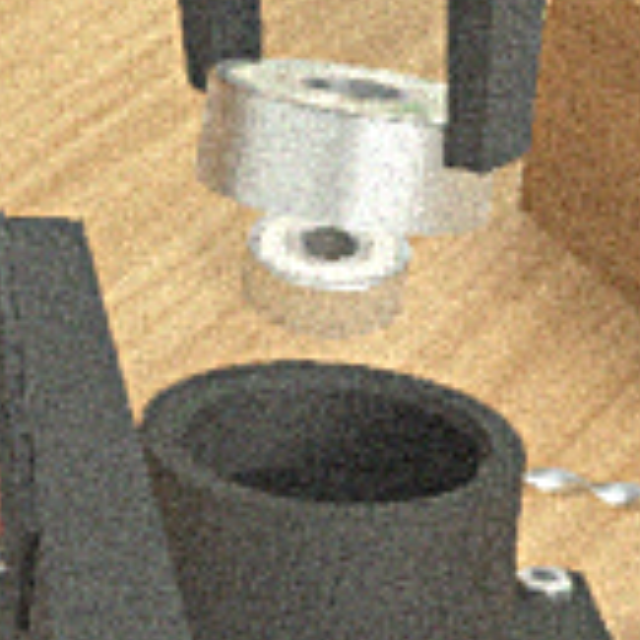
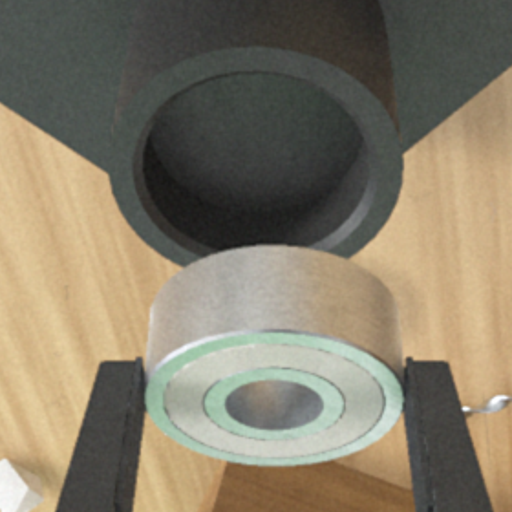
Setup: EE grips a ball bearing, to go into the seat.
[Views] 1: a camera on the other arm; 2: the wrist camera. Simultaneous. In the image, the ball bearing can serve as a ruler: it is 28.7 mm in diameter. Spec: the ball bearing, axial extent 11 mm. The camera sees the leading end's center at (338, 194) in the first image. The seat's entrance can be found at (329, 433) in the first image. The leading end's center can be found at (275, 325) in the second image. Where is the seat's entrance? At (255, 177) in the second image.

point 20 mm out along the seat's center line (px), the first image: (341, 248)
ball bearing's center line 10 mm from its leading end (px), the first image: (355, 96)
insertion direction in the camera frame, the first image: [0.02, 0.95, 0.32]
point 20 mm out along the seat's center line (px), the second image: (253, 285)
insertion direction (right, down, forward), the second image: [0.00, -0.74, 0.68]
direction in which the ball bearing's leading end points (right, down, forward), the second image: [0.01, -0.83, 0.56]
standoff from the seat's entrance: 24.5 mm
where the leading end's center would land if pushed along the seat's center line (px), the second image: (275, 190)
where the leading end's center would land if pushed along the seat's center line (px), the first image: (323, 420)
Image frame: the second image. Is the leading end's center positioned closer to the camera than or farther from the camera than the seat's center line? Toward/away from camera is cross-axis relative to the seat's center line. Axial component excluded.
farther
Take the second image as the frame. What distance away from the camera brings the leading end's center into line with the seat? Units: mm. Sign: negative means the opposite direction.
-2.0
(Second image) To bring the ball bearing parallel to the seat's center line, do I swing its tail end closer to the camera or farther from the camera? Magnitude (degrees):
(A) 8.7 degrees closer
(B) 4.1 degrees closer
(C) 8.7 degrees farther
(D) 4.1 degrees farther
A
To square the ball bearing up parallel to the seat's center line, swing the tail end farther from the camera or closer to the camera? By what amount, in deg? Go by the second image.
closer, 8.7 degrees
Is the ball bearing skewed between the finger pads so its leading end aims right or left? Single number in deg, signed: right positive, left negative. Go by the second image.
+0.6
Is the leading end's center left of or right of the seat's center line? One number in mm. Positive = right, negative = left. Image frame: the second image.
+2.6
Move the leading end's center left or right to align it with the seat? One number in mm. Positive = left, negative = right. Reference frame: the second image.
+2.6
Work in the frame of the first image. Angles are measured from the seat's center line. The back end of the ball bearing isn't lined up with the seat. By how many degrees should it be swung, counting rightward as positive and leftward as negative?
-5.9°
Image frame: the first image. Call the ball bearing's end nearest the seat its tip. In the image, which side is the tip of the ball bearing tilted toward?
Left
